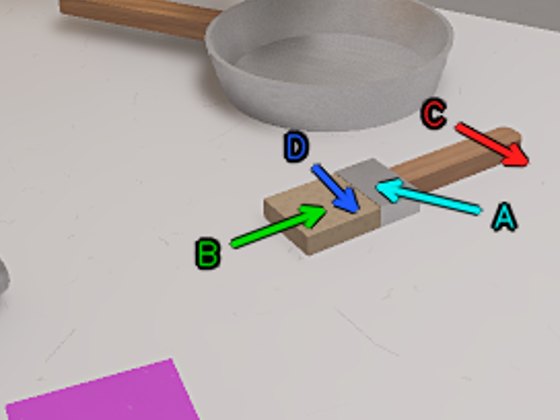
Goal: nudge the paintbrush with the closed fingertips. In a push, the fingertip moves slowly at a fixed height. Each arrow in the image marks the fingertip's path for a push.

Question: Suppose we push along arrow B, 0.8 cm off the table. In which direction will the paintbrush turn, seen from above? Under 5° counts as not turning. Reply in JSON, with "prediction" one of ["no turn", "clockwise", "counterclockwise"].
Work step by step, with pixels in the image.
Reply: The push goes from [234, 243] to [320, 211].
In the image, it goes mostly right.
The center of mass is at [388, 187].
The push's line passes through the center of mass.
Pushing right, through the center of mass, slides it with almost no turn.
Answer: {"prediction": "no turn"}
